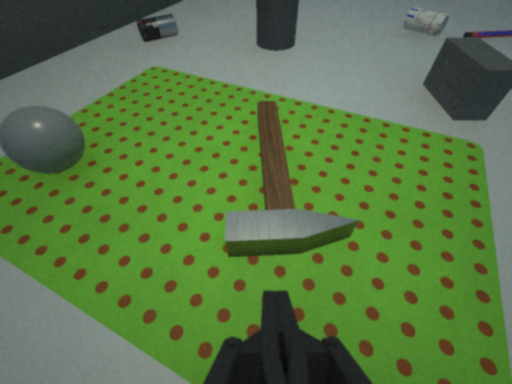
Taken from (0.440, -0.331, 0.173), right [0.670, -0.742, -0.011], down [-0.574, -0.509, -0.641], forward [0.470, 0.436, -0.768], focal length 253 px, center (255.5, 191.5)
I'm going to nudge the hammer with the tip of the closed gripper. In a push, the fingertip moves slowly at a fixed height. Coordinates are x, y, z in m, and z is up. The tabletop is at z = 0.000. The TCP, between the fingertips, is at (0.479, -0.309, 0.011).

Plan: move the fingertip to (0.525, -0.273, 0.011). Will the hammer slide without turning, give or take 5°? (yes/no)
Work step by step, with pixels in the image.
The push goes from (275, 308) to (277, 225).
In the image, it goes mostly up.
The center of mass is at (277, 222).
The push's line passes through the center of mass.
Pushing up, through the center of mass, slides it with almost no turn.
Answer: yes
